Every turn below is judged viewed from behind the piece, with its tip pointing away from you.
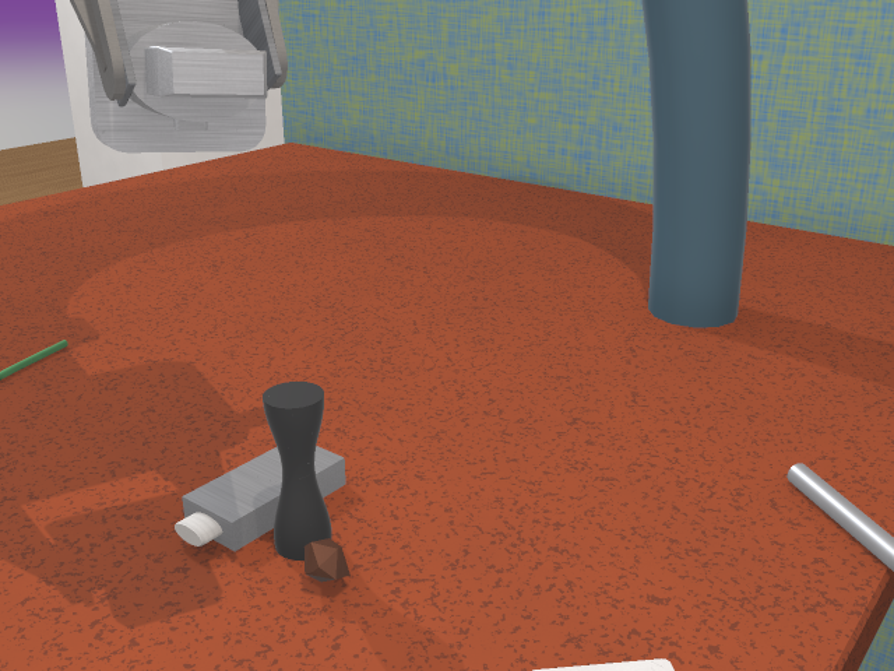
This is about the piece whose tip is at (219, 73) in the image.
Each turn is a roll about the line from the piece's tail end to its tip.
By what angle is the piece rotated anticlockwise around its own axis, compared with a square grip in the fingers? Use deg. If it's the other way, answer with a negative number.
+5
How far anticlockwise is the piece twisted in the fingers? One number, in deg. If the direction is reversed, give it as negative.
+5
